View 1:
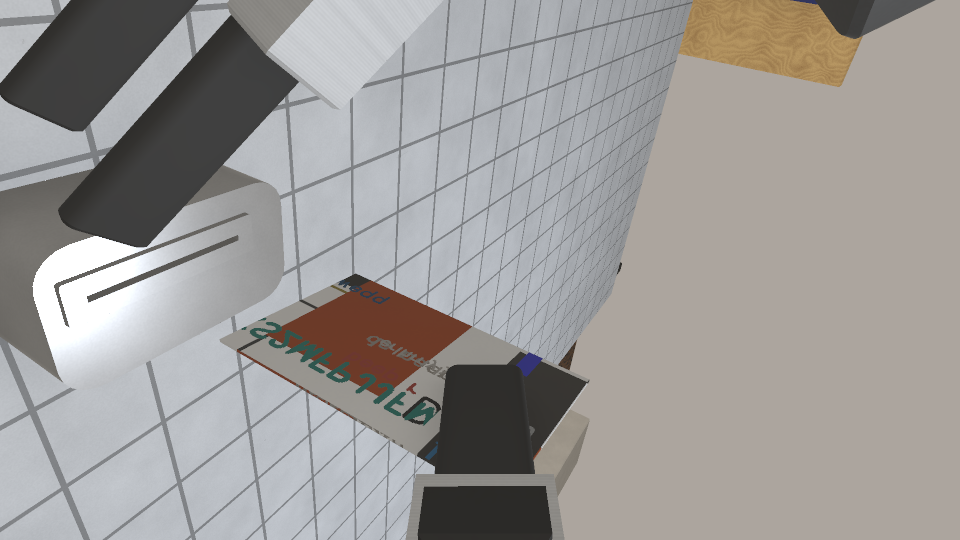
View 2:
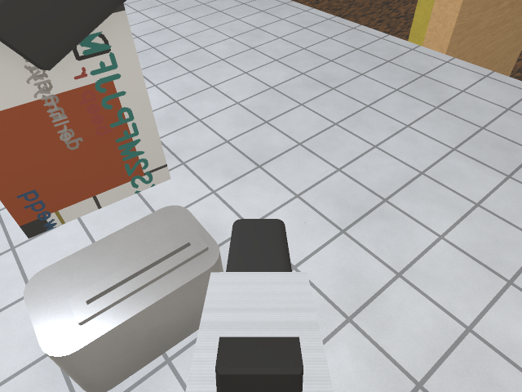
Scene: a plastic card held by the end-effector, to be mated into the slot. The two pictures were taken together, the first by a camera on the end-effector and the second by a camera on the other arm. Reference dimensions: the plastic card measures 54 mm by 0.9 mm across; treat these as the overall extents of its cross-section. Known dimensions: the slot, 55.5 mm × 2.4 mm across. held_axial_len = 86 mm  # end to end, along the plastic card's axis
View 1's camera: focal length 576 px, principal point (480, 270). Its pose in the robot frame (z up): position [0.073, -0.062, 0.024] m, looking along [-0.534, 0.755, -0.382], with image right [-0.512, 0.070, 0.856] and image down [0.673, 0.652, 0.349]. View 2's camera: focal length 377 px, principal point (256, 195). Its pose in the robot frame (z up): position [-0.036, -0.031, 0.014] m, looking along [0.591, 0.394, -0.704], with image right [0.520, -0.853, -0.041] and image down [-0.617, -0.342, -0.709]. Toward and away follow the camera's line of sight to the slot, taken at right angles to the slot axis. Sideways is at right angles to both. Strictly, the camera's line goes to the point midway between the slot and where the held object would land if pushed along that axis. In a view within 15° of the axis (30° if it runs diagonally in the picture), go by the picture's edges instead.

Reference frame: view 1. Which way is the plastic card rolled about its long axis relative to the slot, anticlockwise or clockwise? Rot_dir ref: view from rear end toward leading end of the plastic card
Clockwise
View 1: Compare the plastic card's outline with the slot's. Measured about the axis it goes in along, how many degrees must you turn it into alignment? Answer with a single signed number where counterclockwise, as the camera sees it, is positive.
+4 degrees
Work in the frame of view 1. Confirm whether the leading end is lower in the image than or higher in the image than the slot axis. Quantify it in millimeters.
7.4 mm higher
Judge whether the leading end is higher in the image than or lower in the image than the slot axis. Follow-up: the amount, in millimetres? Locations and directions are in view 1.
7.4 mm higher
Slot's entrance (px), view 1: (171, 265)
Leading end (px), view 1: (295, 303)
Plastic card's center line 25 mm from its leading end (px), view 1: (359, 335)
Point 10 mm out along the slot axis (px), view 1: (190, 275)
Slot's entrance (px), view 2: (141, 271)
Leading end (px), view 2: (104, 206)
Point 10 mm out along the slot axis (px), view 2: (136, 259)
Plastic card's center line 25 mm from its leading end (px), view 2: (79, 154)
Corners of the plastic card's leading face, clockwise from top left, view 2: (32, 235), (166, 179), (167, 180), (32, 237)
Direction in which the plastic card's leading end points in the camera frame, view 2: [0.04, 0.71, 0.70]
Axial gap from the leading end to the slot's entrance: 54.9 mm
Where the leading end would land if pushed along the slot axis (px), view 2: (141, 285)
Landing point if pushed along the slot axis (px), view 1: (176, 243)
